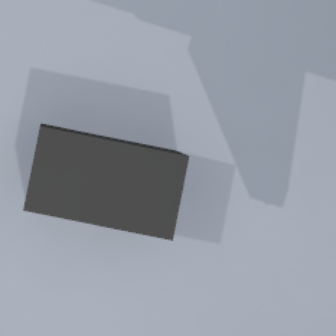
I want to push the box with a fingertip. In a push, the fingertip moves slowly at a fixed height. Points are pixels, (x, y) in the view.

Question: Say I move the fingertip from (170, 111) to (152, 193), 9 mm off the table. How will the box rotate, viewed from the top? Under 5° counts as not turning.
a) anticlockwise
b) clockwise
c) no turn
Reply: b
